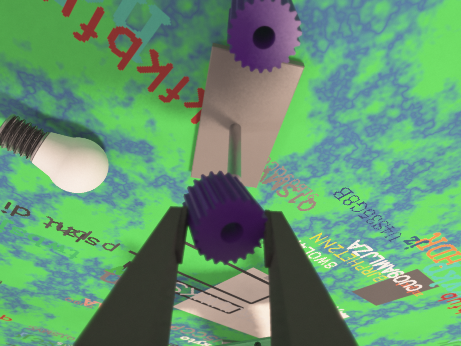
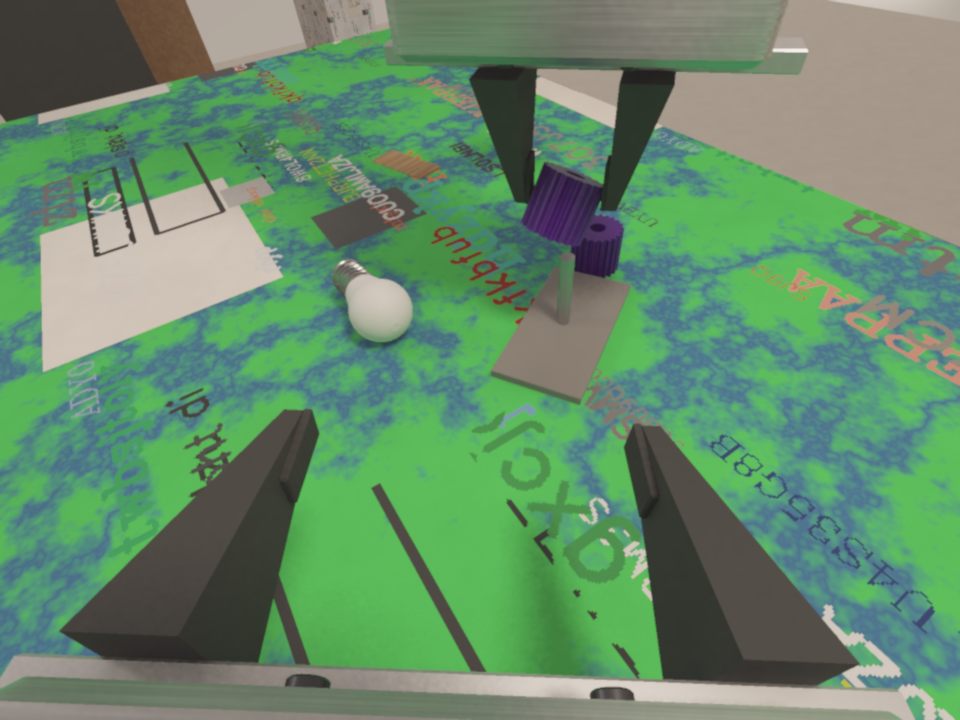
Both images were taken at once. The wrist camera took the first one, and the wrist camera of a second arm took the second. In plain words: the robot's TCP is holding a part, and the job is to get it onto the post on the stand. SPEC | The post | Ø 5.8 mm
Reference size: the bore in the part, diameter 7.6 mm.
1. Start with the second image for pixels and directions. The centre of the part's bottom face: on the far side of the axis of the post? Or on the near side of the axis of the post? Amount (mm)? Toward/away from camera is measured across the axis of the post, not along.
Far side, 0.2 mm

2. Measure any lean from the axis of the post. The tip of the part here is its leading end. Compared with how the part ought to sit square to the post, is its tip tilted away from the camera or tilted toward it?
Toward it

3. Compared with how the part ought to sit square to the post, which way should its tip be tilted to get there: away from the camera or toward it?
Away from the camera

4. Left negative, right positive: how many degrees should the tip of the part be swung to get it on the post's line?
20°

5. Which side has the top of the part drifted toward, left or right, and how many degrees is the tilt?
Right, 20°

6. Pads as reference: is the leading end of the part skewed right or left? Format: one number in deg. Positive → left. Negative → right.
17
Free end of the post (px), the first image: (234, 179)
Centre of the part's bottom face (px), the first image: (214, 200)
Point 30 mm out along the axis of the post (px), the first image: (232, 243)
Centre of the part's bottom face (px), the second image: (550, 232)
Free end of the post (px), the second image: (567, 256)
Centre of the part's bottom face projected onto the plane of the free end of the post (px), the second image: (549, 256)
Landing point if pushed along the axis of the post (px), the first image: (216, 180)
